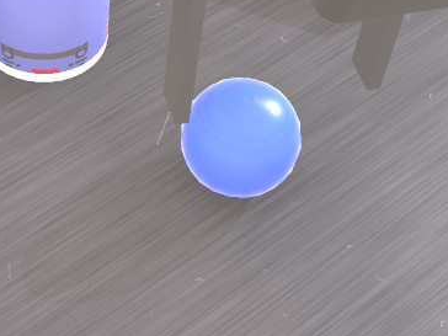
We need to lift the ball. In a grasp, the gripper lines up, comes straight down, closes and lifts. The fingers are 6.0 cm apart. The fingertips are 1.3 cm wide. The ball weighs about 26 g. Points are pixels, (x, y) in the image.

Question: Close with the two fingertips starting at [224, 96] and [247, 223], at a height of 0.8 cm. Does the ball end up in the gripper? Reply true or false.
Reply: true
